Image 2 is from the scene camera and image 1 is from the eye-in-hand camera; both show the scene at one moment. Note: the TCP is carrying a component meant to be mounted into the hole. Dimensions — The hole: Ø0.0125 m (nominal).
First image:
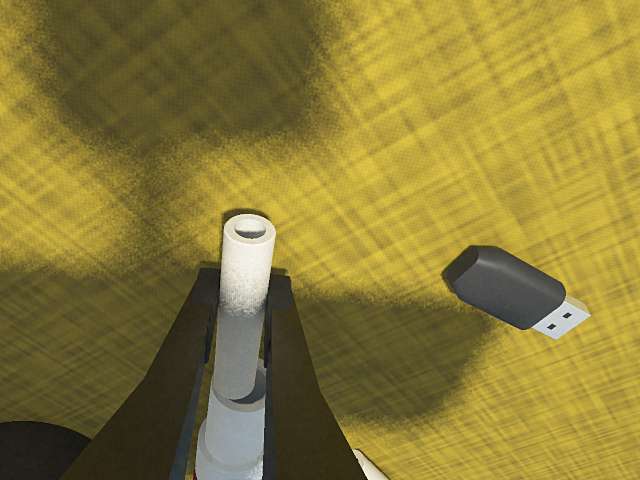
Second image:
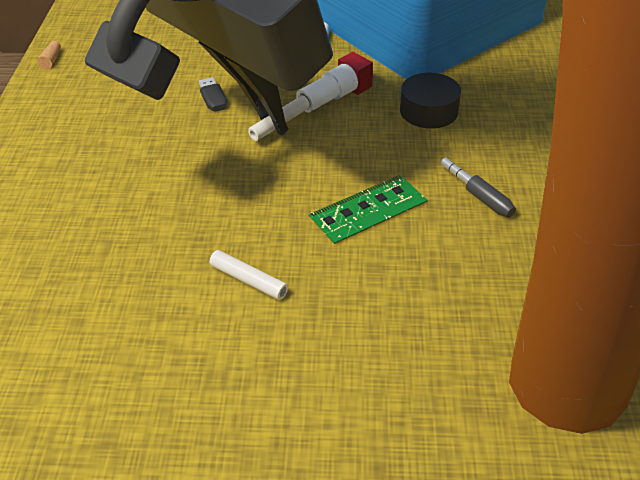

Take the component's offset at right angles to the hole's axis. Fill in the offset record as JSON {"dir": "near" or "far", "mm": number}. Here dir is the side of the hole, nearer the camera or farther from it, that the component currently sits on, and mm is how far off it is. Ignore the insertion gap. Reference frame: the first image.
{"dir": "near", "mm": 2.1}
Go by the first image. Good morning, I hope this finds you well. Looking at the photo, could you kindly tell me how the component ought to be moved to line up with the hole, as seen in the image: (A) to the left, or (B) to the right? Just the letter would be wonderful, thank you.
B
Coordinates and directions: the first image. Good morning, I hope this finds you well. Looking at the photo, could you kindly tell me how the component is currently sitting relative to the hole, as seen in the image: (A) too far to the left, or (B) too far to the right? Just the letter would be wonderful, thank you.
A
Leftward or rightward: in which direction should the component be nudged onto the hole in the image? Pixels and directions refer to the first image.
Rightward
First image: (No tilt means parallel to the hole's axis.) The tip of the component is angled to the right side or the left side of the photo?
It is angled to the right side.
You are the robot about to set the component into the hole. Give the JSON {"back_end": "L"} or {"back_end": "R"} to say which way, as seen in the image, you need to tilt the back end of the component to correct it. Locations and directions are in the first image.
{"back_end": "R"}
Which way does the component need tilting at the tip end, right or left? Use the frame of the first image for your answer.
Left
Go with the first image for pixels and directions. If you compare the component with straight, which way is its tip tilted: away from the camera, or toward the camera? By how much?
Toward the camera, 2 degrees
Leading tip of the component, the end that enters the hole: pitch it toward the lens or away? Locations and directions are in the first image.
Away
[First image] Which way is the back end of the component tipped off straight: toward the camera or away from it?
The back end is tipped away from the camera.
